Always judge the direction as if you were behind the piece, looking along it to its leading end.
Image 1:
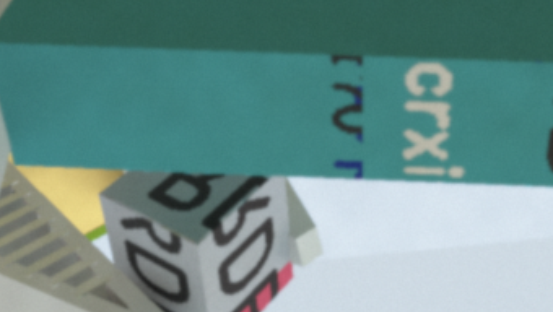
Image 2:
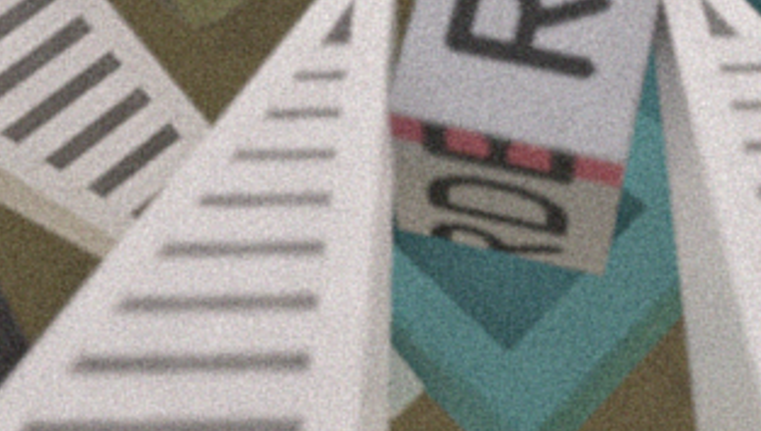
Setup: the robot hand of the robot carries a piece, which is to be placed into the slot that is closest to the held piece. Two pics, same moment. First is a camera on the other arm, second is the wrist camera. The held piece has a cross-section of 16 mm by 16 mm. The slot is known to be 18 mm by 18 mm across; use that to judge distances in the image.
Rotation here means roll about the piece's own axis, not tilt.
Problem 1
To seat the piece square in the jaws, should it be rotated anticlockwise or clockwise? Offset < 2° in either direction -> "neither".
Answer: Anticlockwise
